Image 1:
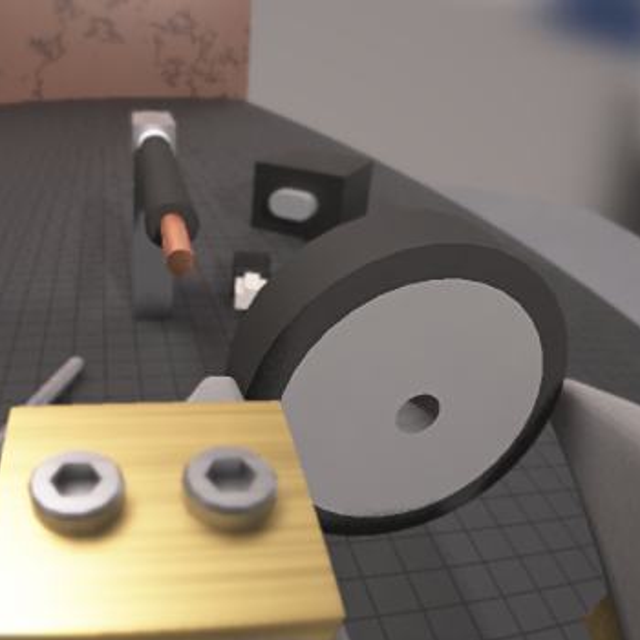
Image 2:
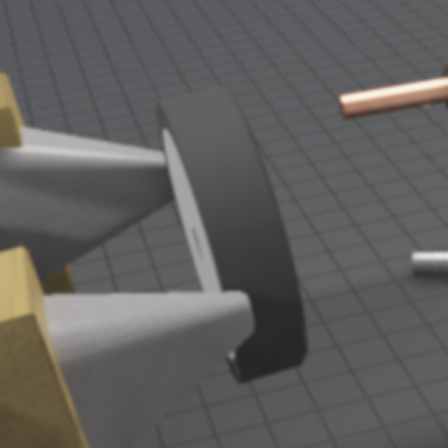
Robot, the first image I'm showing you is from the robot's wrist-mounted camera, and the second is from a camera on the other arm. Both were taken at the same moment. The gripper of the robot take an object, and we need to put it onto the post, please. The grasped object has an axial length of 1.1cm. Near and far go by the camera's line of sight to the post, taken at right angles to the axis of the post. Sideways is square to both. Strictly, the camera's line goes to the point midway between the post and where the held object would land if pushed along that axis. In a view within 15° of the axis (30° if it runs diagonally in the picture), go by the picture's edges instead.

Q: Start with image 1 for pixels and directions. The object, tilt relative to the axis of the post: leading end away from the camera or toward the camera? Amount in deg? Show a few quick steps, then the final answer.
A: If it were straight, the object would be seen about 37° from end-on
It's seen about 42° from end-on
Its rear end leans 42 - 37 = 5° away from the camera, so its leading end points toward the camera
Answer: Toward, 5°
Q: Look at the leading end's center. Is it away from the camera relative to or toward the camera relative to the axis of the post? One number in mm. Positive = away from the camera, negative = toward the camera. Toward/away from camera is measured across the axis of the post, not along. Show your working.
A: Image 1: leading end at [387, 365], post at [180, 262]
Image 2: leading end at [263, 226], post at [341, 108]
Let g be the gap along the axis, d the offset away from image 1's camera, and s the offset to the right in image 1
s ≈ 19.9 mm
In image 1 it looks 18.2 mm out along the axis: 0.35 g + 0.89 d - 0.29 s = 18.2
In image 2 it looks 15.2 mm out along the axis: 0.98 g - 0.03 d - 0.2 s = 15.2
Solving: g = 20.2 mm, d = 19.0 mm
Answer: 19.0
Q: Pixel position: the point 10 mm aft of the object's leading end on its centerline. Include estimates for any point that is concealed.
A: [416, 411]
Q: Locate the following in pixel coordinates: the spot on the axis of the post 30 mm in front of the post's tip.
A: [200, 357]
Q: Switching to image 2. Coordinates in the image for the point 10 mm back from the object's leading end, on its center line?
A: [201, 244]
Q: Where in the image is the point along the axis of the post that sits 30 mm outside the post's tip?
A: [171, 137]
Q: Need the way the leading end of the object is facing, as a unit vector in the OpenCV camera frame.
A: [0.94, -0.28, 0.19]
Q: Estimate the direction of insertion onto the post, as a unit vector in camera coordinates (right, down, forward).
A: [0.96, -0.20, 0.19]
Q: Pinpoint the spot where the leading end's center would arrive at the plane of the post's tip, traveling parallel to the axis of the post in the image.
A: [387, 203]
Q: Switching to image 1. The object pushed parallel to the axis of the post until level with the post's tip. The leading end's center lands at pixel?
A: [343, 303]
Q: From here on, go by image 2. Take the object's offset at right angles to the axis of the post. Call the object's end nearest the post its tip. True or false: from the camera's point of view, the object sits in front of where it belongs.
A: True
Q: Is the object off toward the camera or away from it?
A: toward
